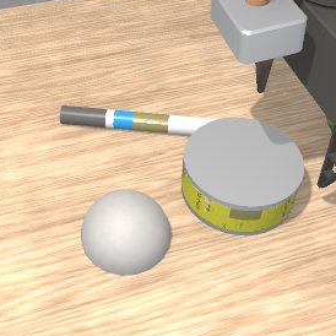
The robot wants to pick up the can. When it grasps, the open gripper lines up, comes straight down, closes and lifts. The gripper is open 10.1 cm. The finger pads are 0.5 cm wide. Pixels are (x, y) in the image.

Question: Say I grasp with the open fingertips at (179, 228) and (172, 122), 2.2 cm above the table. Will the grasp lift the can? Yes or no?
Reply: No
